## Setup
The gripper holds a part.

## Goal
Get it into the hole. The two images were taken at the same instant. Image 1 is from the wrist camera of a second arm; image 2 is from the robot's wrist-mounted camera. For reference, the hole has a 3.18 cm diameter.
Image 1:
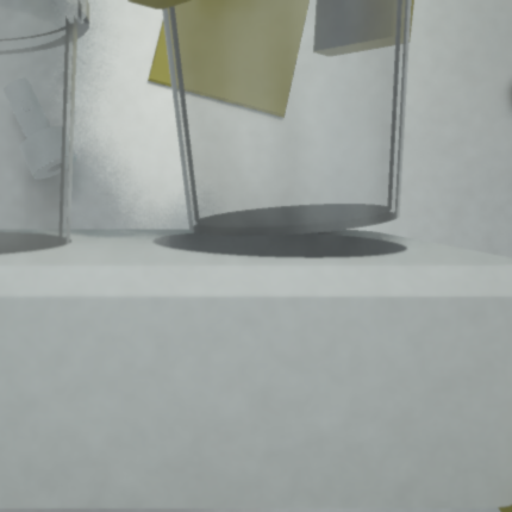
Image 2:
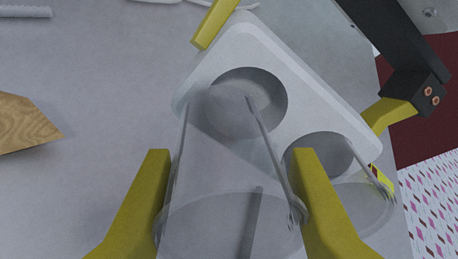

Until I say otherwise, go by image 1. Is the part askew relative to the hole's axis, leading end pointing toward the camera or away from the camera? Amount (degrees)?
away, 3°
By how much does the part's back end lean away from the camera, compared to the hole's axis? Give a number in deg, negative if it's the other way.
-3
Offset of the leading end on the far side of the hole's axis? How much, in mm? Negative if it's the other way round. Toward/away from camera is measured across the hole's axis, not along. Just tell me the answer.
10.5
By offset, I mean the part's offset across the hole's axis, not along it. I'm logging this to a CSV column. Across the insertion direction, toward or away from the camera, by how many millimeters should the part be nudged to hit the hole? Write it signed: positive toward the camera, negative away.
10.5
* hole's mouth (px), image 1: (272, 242)
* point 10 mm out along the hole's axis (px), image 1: (276, 164)
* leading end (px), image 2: (220, 118)
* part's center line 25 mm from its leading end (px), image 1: (281, 42)
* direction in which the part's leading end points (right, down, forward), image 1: [0.10, 0.98, 0.19]
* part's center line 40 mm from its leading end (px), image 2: (229, 208)
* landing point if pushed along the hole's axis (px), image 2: (220, 115)
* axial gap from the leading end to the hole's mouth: 2.1 mm
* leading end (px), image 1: (288, 220)
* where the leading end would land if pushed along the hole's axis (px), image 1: (288, 235)
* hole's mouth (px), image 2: (246, 106)
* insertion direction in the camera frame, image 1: [0.00, 0.99, 0.17]
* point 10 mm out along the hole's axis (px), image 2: (247, 120)
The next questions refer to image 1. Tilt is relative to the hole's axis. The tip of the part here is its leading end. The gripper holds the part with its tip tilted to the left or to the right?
The tip is tilted to the right.
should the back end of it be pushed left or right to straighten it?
right
